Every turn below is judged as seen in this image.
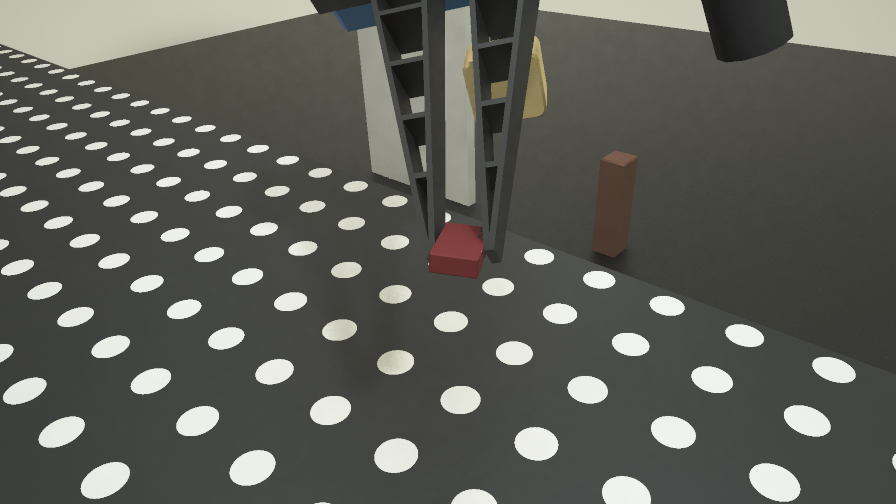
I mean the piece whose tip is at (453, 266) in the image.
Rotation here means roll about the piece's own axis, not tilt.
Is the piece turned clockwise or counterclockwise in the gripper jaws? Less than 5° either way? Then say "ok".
Clockwise

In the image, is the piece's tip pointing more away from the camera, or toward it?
Toward
